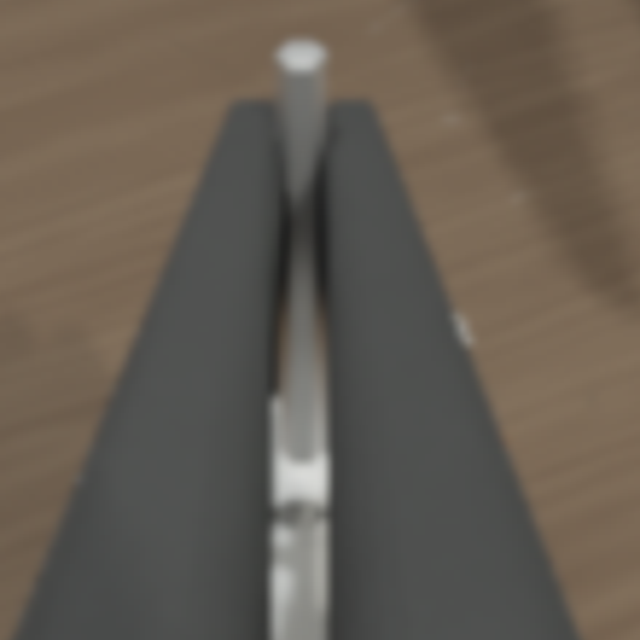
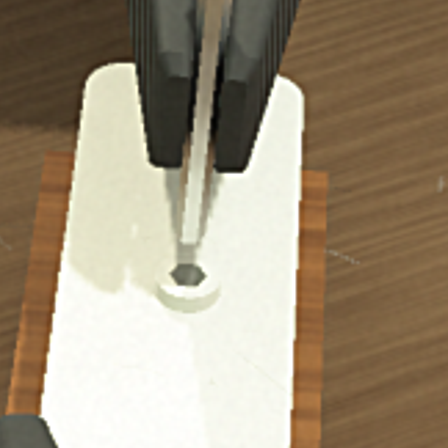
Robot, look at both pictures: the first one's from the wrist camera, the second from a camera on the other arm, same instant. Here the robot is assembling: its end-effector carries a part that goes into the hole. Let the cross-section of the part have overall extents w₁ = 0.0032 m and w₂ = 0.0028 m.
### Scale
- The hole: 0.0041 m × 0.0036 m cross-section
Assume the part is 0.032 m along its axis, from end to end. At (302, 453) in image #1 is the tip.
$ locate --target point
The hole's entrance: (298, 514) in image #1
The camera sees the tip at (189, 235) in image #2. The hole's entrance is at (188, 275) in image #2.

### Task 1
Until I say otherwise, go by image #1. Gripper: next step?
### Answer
It's lined up and straight, so slide it straight in.
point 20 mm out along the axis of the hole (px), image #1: (296, 287)
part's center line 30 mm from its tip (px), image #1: (301, 85)
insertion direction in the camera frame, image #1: [0.00, 0.84, 0.55]
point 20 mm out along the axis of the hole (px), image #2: (204, 128)
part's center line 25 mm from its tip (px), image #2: (210, 42)
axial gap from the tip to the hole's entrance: 5.6 mm
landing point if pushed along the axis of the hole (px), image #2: (185, 274)
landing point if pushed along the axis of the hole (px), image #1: (303, 514)
